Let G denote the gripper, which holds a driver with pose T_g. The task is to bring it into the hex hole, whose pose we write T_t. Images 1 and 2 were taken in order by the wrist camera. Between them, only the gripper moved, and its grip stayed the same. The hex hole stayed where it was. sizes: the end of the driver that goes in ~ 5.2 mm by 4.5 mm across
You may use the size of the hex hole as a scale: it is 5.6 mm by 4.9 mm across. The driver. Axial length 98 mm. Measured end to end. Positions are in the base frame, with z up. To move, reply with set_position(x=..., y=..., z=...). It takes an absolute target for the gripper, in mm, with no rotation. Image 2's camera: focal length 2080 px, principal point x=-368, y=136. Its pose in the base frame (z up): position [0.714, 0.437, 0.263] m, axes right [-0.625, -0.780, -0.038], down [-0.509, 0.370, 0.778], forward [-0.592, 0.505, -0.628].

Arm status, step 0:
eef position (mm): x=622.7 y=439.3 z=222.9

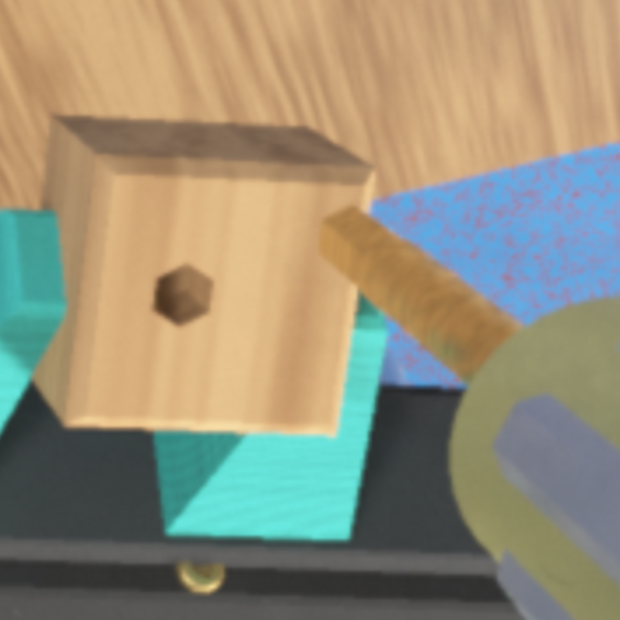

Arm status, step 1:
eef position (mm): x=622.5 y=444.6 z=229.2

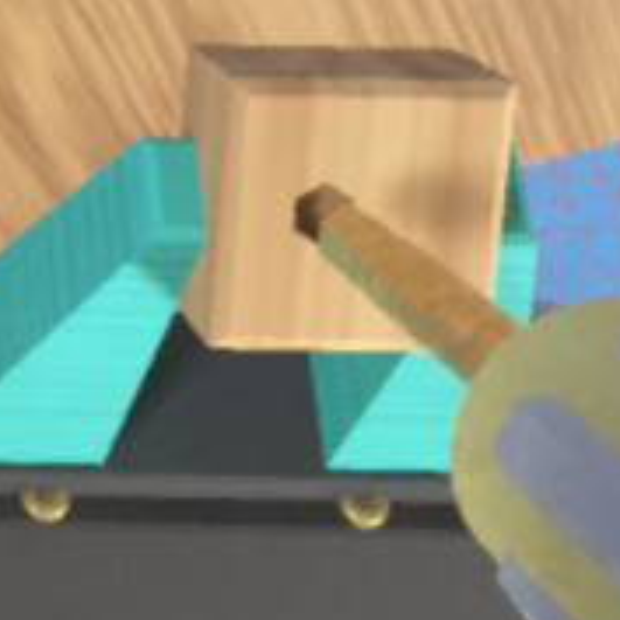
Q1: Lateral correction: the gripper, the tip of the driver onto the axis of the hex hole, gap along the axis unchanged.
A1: set_position(x=619.5, y=443.6, z=230.5)
